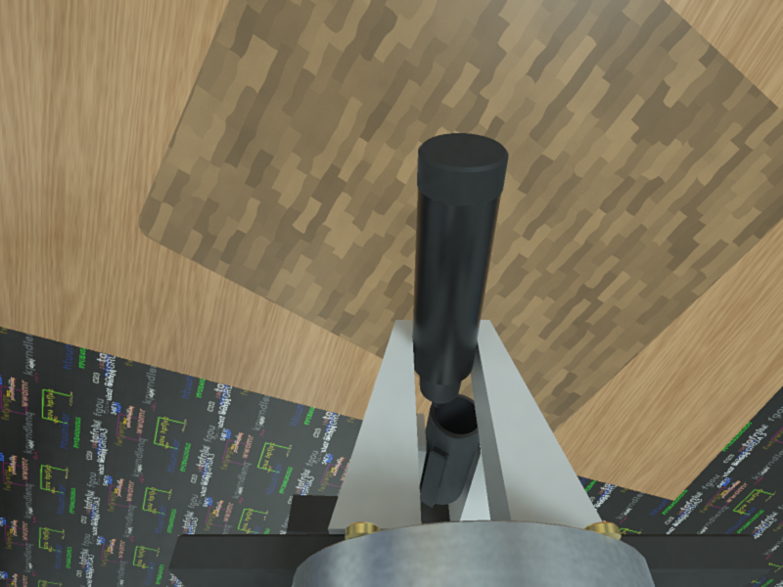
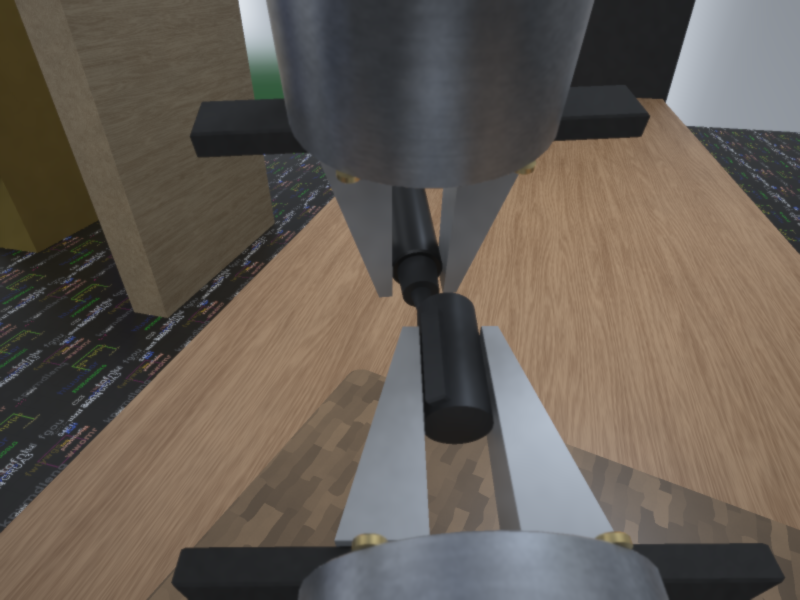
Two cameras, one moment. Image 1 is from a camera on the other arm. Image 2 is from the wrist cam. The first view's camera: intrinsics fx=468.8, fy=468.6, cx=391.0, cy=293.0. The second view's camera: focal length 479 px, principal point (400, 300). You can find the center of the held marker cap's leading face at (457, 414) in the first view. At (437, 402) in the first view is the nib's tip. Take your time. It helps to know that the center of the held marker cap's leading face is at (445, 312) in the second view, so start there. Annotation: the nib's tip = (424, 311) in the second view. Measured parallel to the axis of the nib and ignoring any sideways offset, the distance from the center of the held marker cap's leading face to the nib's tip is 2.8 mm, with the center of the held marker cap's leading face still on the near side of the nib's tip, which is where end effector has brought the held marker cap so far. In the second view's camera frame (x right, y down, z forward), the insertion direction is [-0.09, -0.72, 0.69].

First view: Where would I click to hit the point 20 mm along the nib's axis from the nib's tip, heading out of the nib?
(433, 442)
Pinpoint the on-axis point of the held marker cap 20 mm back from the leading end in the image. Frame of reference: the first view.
(446, 455)
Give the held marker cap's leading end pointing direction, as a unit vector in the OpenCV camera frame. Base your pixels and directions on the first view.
[0.08, -0.78, -0.61]
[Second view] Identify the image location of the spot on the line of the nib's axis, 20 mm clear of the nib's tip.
(434, 370)
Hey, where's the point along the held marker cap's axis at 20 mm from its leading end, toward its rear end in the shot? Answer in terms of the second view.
(452, 372)
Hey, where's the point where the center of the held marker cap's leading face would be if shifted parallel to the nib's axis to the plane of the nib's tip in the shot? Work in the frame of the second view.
(444, 305)
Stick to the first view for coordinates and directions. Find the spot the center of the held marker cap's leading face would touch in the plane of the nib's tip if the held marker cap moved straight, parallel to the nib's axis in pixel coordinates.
(458, 408)
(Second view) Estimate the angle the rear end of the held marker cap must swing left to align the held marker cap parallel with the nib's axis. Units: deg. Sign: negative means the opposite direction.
-4.4
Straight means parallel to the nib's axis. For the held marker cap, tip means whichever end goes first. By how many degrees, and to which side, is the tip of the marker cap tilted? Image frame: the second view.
4.4° to the right
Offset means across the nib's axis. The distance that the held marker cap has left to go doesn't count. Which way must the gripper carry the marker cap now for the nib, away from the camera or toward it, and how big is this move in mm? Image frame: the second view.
Away from the camera, 1 mm.
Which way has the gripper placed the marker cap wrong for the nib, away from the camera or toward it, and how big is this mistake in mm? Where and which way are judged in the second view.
Toward the camera, 1 mm.
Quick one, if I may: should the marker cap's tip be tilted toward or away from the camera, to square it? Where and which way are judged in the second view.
Toward
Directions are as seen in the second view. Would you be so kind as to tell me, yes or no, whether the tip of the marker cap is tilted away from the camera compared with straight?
Yes
